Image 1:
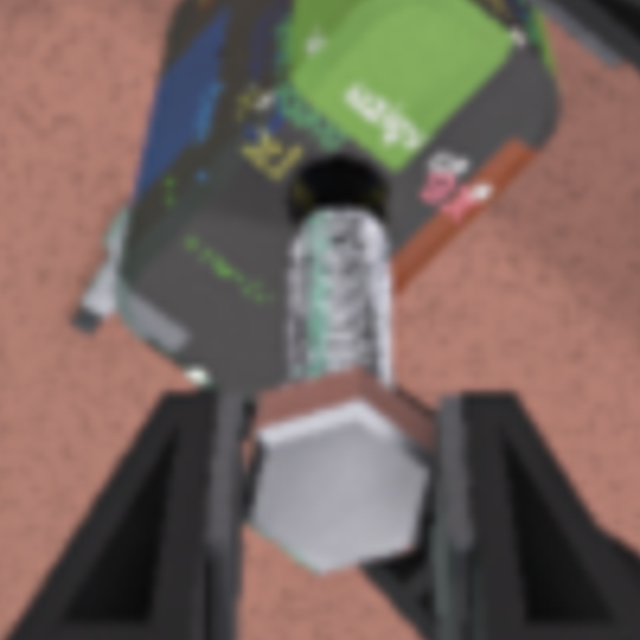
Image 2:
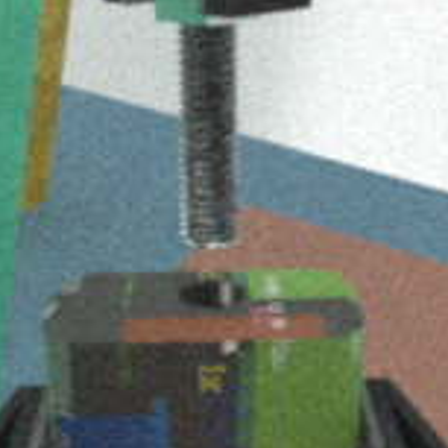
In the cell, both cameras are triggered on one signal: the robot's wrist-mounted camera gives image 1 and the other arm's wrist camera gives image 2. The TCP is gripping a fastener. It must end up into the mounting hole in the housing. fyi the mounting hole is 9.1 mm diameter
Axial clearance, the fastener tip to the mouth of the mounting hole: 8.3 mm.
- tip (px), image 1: x=340, y=248
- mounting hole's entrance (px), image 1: x=338, y=201
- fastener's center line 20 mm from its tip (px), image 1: x=339, y=378
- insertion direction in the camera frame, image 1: [-0.02, -0.42, 0.91]
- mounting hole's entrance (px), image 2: x=211, y=294
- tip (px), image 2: x=210, y=239
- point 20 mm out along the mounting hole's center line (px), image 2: x=209, y=155
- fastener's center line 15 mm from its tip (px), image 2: x=208, y=131
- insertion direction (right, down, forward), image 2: [0.01, 0.93, 0.37]
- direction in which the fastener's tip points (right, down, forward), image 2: [0.01, 0.93, 0.37]
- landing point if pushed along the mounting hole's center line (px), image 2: x=211, y=294
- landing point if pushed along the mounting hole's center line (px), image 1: x=340, y=202

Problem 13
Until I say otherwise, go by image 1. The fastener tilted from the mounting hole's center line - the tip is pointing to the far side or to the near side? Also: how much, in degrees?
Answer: 0°

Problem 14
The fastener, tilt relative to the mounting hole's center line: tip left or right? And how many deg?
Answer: 0°
